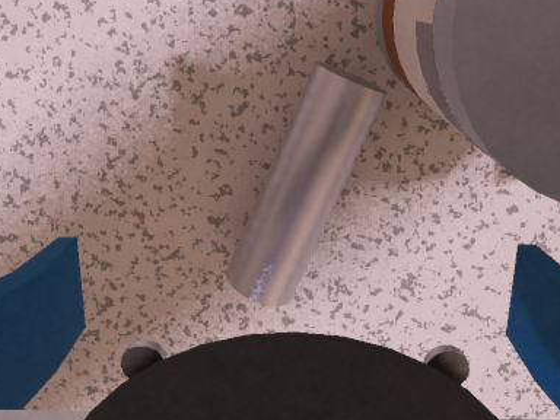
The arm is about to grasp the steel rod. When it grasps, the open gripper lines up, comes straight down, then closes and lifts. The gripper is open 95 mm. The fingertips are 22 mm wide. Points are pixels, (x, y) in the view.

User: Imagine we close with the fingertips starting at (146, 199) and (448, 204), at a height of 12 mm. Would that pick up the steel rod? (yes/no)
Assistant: yes
